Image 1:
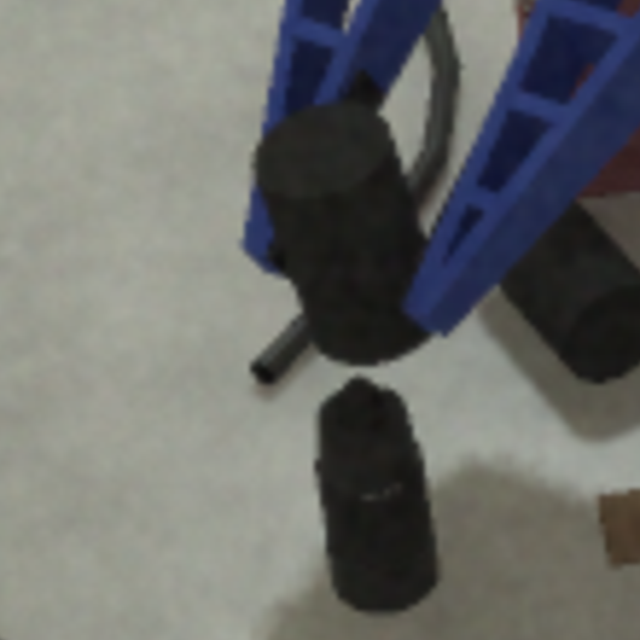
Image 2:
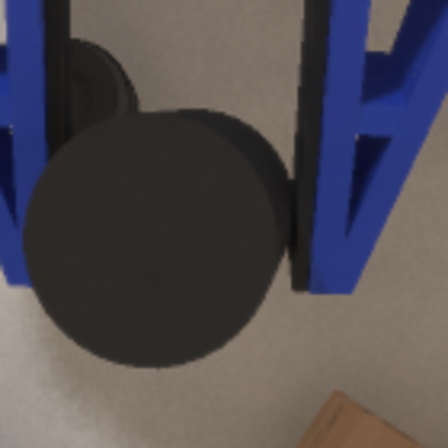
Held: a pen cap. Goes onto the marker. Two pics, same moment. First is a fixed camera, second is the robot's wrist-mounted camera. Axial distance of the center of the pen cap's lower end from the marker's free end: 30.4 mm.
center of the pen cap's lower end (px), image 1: (378, 319)
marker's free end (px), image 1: (357, 386)
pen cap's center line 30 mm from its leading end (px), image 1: (323, 154)
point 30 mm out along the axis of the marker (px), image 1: (334, 230)
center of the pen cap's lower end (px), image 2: (195, 209)
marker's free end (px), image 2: (59, 93)
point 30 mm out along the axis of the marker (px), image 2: (31, 69)
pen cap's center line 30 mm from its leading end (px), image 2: (150, 241)
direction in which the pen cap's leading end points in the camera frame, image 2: [0.13, -0.13, 0.98]
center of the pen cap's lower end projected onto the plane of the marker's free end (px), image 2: (192, 207)
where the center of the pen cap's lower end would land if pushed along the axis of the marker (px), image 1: (401, 477)

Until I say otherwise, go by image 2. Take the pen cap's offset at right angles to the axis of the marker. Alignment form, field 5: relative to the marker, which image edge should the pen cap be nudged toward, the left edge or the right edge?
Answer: Left edge

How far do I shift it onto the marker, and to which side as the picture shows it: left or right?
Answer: 15.4 mm to the left

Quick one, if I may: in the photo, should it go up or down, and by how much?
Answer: Up, 13.1 mm

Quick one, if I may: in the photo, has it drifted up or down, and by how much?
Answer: Down, 13.1 mm

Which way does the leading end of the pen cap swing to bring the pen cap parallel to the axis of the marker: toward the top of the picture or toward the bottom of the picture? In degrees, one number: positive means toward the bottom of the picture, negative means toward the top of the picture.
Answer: +4

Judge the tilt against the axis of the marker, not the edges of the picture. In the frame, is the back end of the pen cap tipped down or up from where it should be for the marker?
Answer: down

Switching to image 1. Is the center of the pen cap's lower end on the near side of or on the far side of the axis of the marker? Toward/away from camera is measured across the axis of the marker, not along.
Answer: near side

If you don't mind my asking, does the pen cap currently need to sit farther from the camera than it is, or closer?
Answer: farther

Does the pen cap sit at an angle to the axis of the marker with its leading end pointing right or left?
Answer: right

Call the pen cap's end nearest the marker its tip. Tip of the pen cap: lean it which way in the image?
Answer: Left
